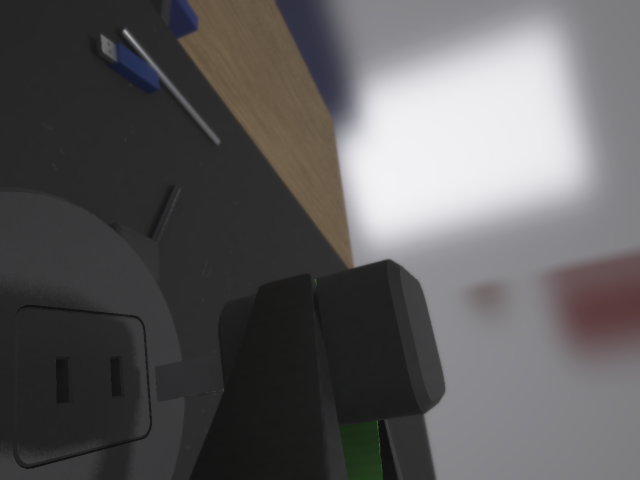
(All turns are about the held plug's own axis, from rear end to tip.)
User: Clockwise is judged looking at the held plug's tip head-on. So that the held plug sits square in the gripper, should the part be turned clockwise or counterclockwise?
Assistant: Counterclockwise
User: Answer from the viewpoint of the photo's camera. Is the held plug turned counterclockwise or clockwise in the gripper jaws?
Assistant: Counterclockwise
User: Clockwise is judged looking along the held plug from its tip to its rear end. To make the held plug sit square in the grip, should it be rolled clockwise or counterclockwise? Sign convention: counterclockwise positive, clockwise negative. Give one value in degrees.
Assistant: 27.1
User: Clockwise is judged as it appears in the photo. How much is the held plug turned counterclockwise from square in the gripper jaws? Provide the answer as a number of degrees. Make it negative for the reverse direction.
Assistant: 27.1
